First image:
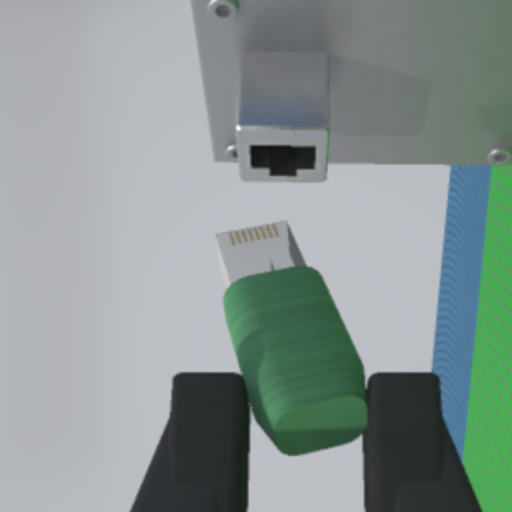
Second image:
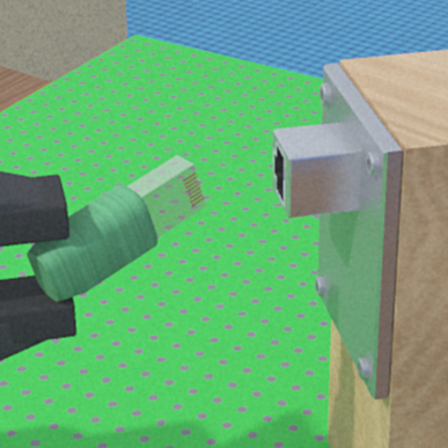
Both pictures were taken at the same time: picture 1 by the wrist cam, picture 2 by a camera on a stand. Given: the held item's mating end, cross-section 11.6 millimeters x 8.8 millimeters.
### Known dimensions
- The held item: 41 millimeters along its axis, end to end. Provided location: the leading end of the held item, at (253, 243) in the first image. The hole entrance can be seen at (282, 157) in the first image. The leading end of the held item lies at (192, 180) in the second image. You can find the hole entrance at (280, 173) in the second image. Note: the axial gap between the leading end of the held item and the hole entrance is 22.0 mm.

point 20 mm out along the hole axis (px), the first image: (281, 253)
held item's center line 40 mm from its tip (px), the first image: (319, 421)
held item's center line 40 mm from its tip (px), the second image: (45, 274)
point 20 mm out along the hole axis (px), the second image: (196, 183)
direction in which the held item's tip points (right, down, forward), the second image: [0.76, -0.50, 0.41]
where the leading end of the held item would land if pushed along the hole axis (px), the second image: (287, 169)
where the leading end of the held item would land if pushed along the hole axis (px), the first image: (256, 133)
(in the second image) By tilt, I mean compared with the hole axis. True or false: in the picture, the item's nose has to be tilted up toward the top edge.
False
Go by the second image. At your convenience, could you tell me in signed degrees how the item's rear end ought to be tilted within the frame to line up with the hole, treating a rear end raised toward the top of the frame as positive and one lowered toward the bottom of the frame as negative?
+24°
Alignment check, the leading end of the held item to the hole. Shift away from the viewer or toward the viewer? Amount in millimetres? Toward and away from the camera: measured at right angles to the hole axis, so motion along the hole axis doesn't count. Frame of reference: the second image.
away, 8 mm
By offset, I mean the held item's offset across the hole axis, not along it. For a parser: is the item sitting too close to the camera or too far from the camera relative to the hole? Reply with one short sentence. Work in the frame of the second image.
It is too close to the camera.
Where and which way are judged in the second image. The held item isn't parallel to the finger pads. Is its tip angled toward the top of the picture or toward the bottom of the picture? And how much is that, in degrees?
up, 15°
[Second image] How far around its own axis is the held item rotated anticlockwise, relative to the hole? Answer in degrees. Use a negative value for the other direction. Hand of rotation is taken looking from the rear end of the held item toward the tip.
1
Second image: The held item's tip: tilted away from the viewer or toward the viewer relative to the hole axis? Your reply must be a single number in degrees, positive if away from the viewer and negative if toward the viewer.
15
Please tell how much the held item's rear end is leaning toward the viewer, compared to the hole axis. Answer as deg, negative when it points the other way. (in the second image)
15
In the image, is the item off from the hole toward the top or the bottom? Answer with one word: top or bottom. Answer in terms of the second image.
top
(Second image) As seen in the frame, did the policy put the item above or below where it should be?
Above
